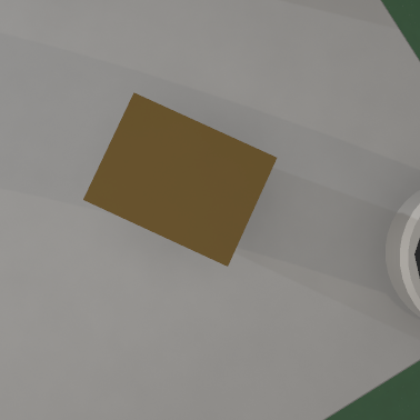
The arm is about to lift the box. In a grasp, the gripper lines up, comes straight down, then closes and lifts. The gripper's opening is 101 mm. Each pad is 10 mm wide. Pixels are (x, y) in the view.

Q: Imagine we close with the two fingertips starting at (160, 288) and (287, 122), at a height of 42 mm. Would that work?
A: Yes
